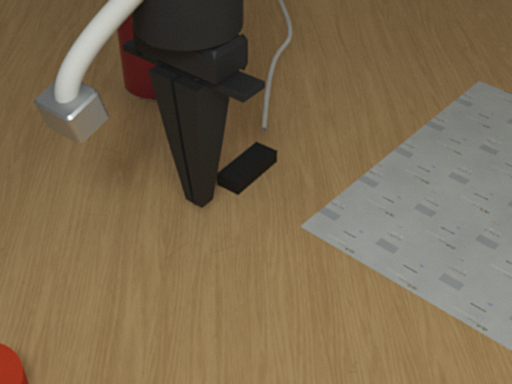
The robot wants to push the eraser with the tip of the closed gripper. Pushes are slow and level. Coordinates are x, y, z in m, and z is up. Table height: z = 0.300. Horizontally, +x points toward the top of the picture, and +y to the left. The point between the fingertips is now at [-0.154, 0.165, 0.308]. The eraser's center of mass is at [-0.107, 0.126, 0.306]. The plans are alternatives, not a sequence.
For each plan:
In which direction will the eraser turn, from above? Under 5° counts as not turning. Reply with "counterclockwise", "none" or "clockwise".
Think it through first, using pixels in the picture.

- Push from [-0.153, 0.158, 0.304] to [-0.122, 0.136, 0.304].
Center of mass: [247, 167]
Path: [207, 204] to [236, 180]
Looking along the push, its line passes 0.001 m right of the center of mass.
That leaves almost no lever to turn it.
Answer: none

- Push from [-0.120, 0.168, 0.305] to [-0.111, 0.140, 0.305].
Center of mass: [247, 167]
Path: [198, 177] to [230, 171]
Looking along the push, its line passes 0.001 m left of the center of mass.
The fingertip meets that side 55° from head-on, so it slides along it, and the force ends up right of the center of mass.
That turns it counterclockwise.
Answer: counterclockwise
